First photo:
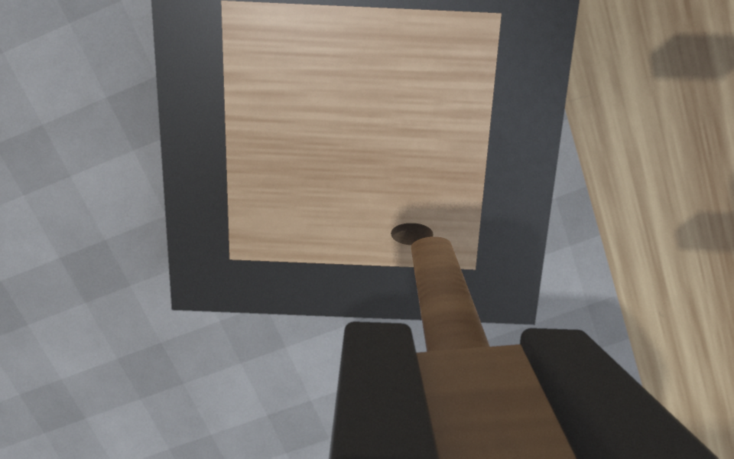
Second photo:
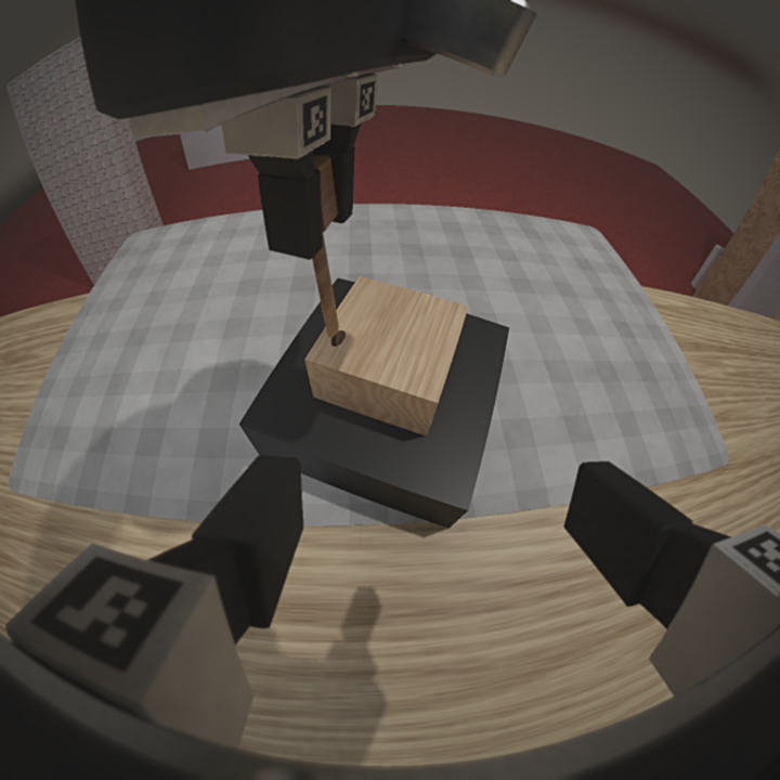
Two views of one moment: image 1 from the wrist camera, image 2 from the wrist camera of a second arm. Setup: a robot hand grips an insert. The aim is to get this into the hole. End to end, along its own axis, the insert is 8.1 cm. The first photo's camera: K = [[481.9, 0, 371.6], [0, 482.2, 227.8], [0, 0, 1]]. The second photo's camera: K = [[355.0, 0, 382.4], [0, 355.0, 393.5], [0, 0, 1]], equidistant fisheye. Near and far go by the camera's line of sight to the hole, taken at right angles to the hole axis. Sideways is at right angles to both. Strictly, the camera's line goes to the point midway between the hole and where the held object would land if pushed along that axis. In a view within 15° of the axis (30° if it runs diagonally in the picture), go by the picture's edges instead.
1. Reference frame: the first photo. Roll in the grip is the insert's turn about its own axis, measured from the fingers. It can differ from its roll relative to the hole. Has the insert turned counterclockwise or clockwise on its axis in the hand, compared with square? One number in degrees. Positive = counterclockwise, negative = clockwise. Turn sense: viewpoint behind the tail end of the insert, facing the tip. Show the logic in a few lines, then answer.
Across its tip, its midline runs from (413, 246) to (448, 243)
Square in the fingers, that would run from (413, 244) to (448, 245)
So it's rolled about 9° counterclockwise
Answer: 9

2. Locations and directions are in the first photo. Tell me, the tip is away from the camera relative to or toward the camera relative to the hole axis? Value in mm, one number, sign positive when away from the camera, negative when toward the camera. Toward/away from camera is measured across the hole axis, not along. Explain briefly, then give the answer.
The first photo: tip at (430, 245), hole at (412, 234)
The second photo: tip at (333, 330), hole at (338, 338)
Let g be the gap along the axis, d the offset away from the first photo's camera, and s the offset to the right in the first photo
s ≈ 3.6 mm
In the first photo it looks 4.0 mm out along the axis: 0.27 g + 0.96 d - 0.05 s = 4.0
In the second photo it looks 3.8 mm out along the axis: 0.67 g + 0.08 d - 0.74 s = 3.8
Solving: g = 9.4 mm, d = 1.7 mm
Answer: 1.7

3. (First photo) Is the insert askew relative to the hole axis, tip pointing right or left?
Right

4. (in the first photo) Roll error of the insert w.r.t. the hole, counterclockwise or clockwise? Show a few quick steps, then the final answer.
Across its tip, its midline runs from (413, 246) to (448, 243)
Matched to the hole, that would run from (413, 244) to (448, 245)
So it's rolled about 9° counterclockwise
Answer: Counterclockwise

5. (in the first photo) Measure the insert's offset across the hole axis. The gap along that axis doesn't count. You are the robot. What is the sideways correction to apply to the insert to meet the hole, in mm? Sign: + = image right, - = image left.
-3.6 mm

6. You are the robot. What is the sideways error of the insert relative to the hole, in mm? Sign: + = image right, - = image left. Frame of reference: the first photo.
+3.6 mm

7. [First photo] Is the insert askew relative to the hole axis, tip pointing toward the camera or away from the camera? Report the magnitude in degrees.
Toward, 4 degrees
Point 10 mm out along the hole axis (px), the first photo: (415, 244)
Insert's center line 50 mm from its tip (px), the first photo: (461, 361)
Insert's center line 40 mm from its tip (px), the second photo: (320, 259)
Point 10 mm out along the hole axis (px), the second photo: (337, 324)
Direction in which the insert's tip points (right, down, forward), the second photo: [0.03, 0.58, 0.82]
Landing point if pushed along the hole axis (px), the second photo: (334, 343)
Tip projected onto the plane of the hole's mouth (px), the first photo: (426, 235)
